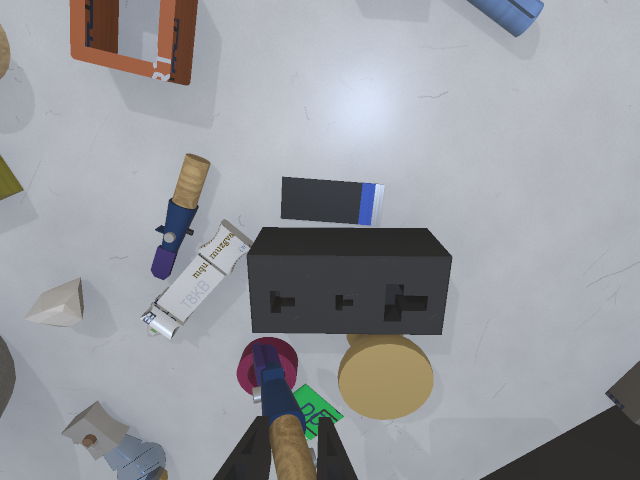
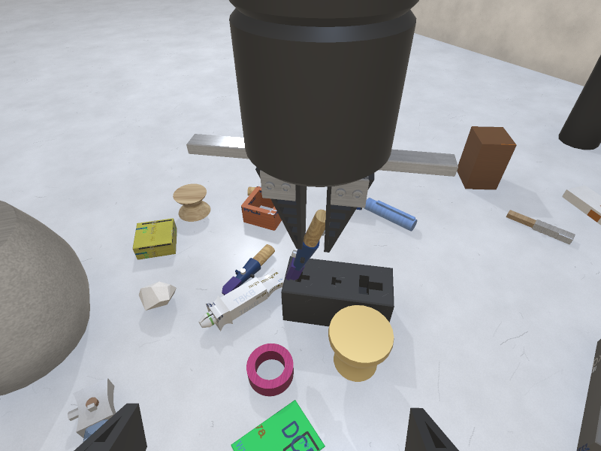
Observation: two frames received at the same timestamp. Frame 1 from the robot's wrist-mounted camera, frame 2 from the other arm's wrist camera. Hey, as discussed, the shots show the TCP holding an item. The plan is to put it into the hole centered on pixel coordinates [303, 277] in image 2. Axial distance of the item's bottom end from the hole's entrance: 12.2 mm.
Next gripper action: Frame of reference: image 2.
Tilt the item's rear end 19° to the left and 2° further from the camera, pivoting on its leading end. Move the item 8.5 mm to the right and 10.9 mm further from the camera. Then guide it straight in.
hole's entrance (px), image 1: (282, 302)
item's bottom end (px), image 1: (262, 346)
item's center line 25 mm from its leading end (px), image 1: (275, 392)
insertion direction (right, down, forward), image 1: [0.02, -0.34, 0.94]
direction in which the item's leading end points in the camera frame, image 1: [-0.30, -0.30, 0.90]
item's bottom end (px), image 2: (290, 278)
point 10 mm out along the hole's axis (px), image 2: (303, 268)
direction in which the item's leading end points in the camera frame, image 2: [-0.32, 0.68, 0.67]
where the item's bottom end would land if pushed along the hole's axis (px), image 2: (291, 289)
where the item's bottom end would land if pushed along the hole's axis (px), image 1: (267, 328)
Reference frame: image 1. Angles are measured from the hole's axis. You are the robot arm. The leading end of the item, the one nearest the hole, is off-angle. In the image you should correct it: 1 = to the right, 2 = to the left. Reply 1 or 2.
1
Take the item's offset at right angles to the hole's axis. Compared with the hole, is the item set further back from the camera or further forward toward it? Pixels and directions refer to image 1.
Further back
